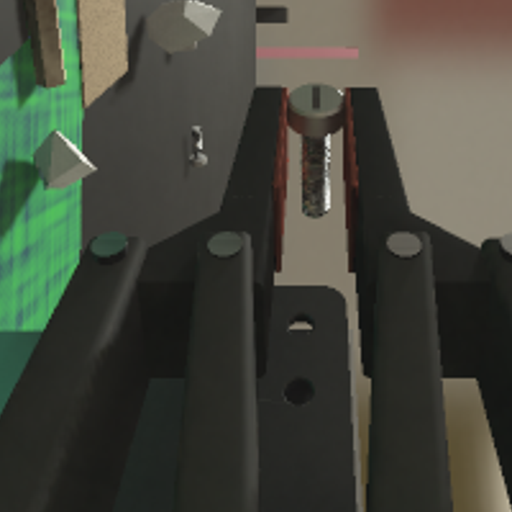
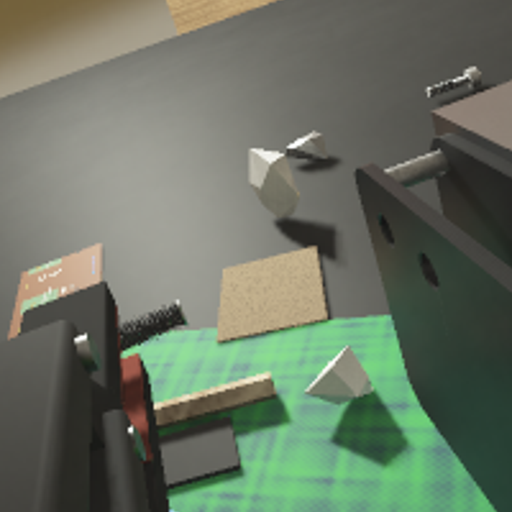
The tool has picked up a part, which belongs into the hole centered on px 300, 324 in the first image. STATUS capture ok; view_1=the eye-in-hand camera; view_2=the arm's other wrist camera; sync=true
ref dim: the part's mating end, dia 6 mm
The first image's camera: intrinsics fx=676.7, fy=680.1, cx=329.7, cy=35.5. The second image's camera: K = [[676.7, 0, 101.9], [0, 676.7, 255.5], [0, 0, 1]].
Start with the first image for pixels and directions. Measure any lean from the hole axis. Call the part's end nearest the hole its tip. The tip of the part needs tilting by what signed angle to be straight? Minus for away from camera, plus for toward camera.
+4°
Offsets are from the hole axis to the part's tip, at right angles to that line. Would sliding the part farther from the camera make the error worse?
No
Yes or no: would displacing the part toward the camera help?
No
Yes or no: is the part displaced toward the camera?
Yes
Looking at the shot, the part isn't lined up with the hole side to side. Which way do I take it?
Left
